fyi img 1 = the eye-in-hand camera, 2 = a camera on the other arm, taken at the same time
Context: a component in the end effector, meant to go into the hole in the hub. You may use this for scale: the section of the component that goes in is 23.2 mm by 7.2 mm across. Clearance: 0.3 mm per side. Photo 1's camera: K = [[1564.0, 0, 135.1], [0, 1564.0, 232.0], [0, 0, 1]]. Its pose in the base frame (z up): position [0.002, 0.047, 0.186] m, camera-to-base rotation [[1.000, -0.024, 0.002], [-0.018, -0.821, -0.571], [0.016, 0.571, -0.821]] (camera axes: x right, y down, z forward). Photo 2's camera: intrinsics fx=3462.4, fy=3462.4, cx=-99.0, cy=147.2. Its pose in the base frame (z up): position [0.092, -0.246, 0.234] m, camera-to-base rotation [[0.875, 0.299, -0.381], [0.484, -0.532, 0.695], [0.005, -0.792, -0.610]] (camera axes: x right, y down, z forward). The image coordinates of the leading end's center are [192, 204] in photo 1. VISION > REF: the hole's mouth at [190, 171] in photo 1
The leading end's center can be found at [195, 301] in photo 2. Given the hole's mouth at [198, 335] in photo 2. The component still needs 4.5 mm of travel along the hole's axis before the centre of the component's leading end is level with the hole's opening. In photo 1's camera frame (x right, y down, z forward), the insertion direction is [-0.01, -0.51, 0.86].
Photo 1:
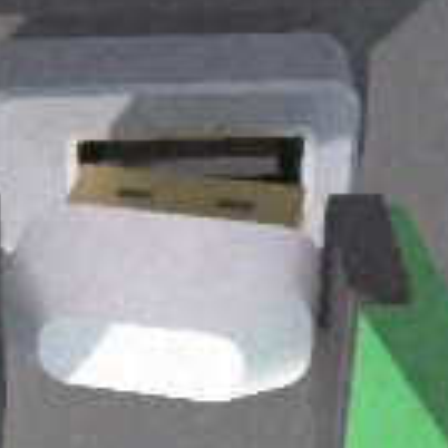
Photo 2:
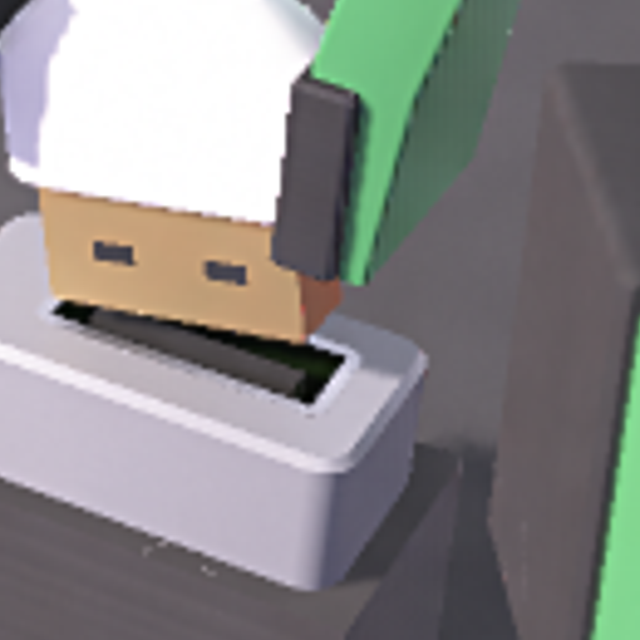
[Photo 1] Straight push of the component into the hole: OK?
No. Swing the component's back end 11.7° to the right and 2.6° away from the viewer, pivoting on its leading end. Roll it 2.0° anticlockwise, as seen from its back end. Move the component 2 mm toward the viewer. Then guide it straight in.
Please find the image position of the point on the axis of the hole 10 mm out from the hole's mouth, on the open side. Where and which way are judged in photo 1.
[195, 218]
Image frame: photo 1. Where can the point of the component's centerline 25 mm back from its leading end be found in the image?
[148, 333]
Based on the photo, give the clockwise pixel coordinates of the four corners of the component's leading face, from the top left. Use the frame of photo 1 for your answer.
[83, 162], [306, 186], [301, 247], [83, 222]
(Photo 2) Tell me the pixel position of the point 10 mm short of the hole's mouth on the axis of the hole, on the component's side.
[208, 238]
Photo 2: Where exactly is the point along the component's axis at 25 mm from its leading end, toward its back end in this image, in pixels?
[167, 28]
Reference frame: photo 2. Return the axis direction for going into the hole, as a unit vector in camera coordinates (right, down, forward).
[-0.04, 0.83, 0.56]
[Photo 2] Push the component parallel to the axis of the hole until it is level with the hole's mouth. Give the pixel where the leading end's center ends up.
[190, 345]
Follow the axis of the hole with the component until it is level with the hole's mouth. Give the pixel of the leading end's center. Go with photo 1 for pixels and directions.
[190, 183]
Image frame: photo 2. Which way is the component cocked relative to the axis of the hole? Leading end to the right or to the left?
Right
